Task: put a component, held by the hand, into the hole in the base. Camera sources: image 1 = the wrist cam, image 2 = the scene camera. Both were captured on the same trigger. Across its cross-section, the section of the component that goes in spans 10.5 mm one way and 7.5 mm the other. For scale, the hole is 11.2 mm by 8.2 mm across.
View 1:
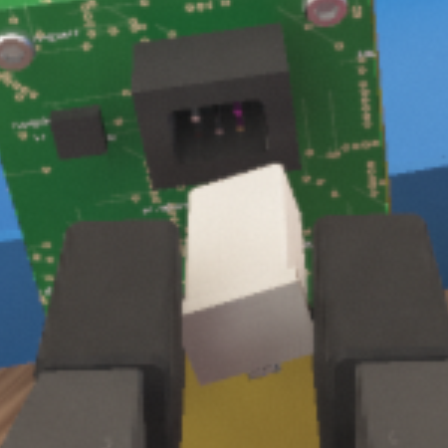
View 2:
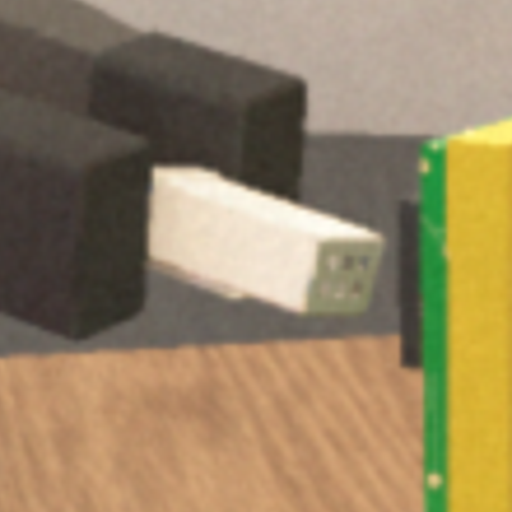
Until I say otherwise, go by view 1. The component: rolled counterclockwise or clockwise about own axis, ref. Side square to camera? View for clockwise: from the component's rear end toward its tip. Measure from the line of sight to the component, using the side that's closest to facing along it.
counterclockwise

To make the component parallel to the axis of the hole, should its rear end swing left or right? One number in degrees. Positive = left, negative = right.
-3

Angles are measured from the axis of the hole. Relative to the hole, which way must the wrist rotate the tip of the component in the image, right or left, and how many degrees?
Left, 3 degrees

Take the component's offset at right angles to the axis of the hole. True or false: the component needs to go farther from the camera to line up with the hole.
False

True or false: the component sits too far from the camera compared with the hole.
True

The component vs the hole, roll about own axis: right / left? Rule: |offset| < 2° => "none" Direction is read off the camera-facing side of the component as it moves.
left

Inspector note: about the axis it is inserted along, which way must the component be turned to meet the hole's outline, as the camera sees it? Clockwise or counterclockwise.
clockwise

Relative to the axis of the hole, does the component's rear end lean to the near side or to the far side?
near side

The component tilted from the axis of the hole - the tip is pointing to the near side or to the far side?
far side

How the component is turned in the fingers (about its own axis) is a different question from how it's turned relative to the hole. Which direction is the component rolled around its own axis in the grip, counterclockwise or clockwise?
counterclockwise
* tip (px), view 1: (245, 203)
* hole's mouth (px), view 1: (218, 132)
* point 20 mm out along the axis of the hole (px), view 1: (228, 265)
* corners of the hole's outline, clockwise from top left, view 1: (165, 111), (262, 98), (270, 152), (176, 165)
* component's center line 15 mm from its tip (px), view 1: (247, 293)
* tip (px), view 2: (344, 276)
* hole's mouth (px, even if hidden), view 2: (455, 265)
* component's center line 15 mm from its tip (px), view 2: (212, 228)
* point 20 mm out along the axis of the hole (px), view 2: (267, 242)
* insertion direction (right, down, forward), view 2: [0.69, 0.12, -0.71]
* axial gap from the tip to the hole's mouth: 10 mm
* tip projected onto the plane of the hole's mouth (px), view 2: (442, 288)
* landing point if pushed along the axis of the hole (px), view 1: (239, 140)
